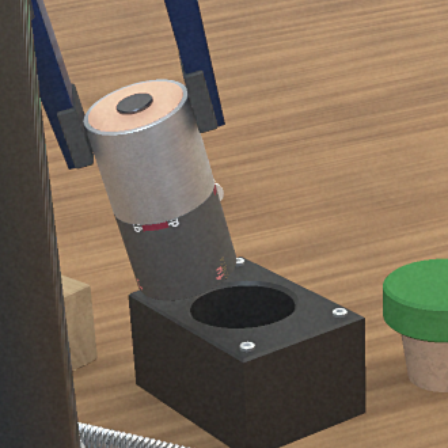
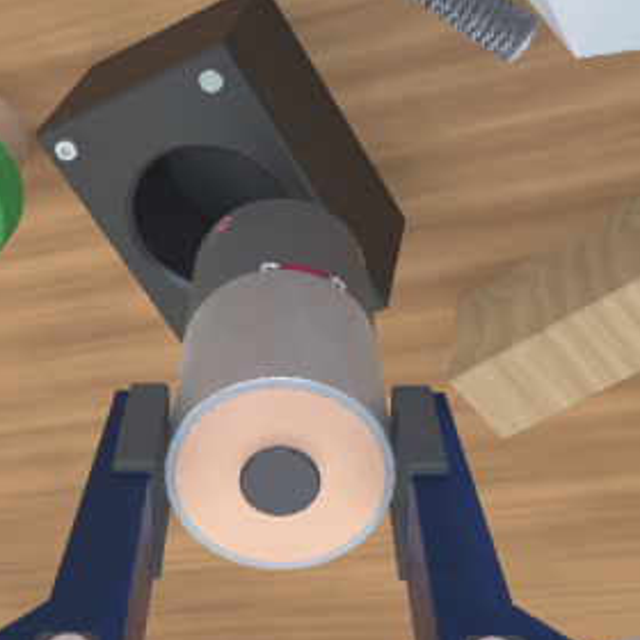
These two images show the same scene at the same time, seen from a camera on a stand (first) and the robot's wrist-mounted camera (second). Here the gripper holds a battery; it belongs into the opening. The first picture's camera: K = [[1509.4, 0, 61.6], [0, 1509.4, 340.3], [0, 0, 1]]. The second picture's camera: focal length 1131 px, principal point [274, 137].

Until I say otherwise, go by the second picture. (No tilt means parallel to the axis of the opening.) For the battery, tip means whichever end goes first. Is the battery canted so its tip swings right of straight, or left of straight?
Left
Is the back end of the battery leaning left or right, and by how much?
Right, 8°
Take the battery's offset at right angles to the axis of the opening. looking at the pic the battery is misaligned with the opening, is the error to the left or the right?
to the right
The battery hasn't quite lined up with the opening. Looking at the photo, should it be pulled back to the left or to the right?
It should be pulled back to the left.
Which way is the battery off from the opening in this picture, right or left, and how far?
Right, 16.7 mm
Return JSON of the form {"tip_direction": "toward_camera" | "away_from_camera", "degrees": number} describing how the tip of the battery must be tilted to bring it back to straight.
{"tip_direction": "toward_camera", "degrees": 11}
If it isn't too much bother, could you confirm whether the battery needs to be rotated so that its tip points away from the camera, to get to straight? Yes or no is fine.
No
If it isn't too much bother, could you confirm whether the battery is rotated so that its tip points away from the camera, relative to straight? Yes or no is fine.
Yes
